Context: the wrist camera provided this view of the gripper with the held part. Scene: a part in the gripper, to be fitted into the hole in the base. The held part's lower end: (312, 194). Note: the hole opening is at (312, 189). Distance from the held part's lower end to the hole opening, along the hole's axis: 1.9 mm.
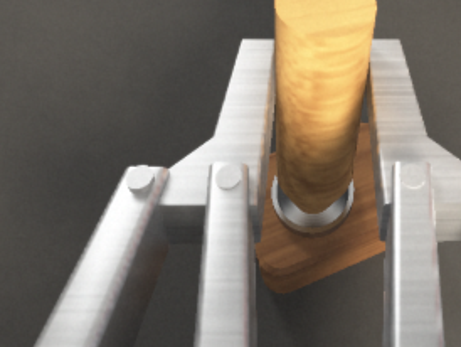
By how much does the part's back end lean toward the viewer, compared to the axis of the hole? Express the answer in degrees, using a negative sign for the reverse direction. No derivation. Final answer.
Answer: -8
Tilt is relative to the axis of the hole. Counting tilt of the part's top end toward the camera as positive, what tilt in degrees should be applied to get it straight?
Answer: 8°
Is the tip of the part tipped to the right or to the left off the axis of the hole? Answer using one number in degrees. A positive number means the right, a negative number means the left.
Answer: -3
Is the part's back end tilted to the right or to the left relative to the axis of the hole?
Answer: right
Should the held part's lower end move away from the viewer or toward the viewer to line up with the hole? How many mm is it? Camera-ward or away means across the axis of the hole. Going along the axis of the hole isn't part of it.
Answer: away, 2 mm
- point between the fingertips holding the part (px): (321, 58)
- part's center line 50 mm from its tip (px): (320, 78)
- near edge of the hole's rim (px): (313, 227)
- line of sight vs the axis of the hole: 23°
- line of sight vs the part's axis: 31°
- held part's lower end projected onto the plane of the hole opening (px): (312, 197)
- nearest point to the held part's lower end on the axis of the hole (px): (312, 186)
